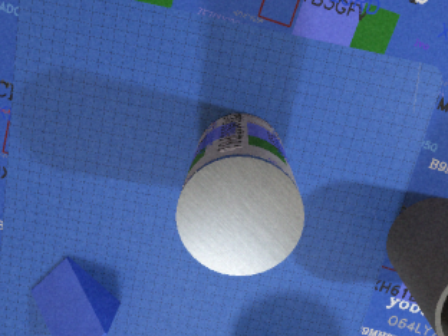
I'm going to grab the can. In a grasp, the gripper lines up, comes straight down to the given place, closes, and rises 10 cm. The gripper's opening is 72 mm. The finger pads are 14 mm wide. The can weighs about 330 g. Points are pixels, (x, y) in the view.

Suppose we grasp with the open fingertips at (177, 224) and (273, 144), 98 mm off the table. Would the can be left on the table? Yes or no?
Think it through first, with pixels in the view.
Way in: clear.
The fingers overlap it by 24 mm from their tips.
Width at the pads: 64 mm
Once gripped, the pads press on it about 10° from head-on.
Weight: about 330 g
Center of mass: (240, 180), 13 mm horizontally from the middle of where it's gripped
The pads can hold that.
Answer: No
